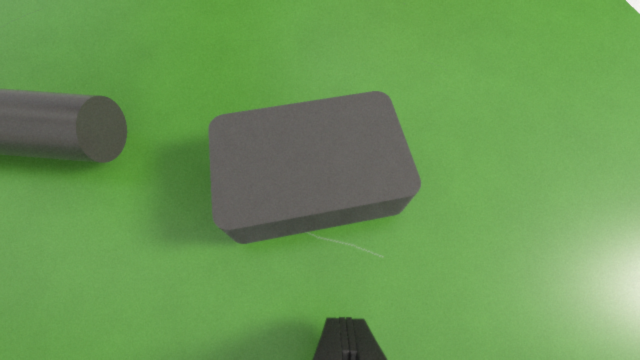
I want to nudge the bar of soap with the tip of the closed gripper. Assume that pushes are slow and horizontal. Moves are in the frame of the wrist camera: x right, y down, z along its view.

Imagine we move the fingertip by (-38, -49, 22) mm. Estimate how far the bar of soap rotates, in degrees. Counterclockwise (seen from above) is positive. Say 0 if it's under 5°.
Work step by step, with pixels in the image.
The push goes from (344, 332) to (257, 199).
In the image, it goes mostly up.
The center of mass is at (311, 165).
The push's line passes left of the center of mass.
Pushing up, left of the center of mass, turns it clockwise.
Answer: -24

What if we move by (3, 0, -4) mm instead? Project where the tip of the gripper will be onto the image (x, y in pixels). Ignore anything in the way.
(354, 337)

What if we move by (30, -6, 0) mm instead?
(423, 315)
